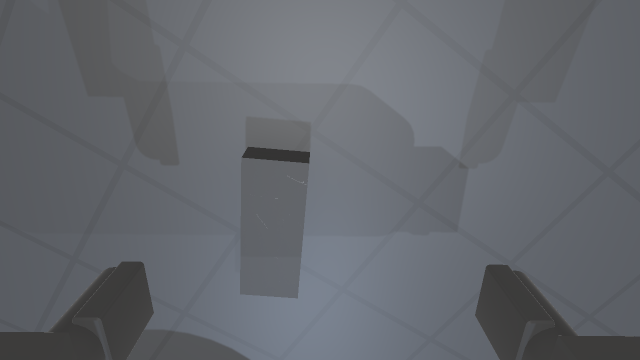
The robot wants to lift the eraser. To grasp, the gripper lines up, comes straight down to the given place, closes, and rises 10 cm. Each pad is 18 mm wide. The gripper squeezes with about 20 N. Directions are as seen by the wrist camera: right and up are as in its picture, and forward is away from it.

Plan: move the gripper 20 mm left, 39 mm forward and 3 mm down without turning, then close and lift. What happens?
It's held firmly, and lifts cleanly.
